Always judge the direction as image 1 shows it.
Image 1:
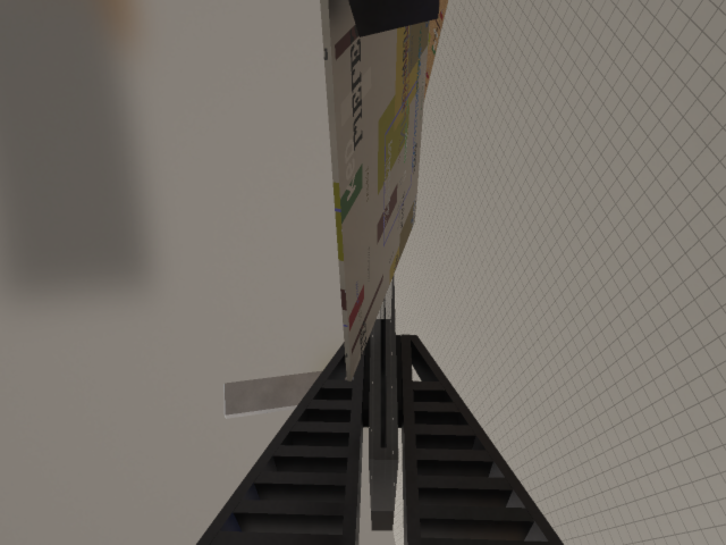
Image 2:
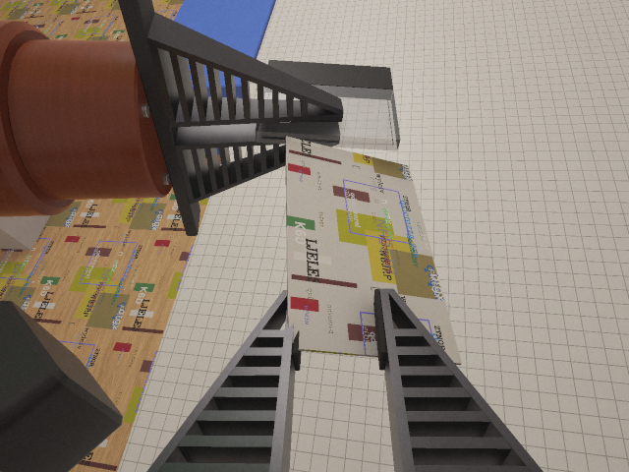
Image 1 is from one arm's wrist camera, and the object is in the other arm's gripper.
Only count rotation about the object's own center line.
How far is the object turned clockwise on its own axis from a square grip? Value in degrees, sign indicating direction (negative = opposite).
+22
